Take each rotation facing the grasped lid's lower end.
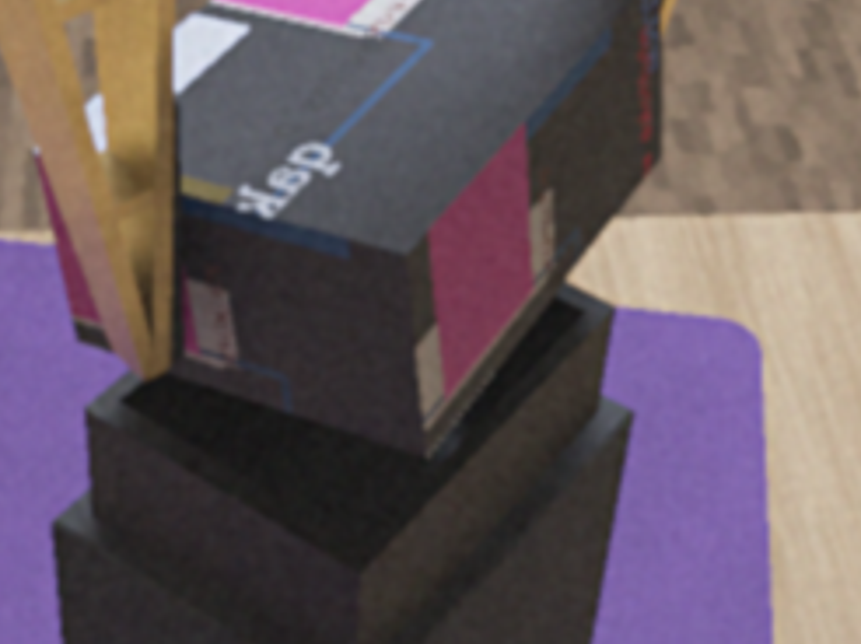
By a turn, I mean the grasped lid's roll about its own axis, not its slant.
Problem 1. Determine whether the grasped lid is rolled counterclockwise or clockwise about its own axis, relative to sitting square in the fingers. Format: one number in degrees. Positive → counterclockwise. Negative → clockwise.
-19
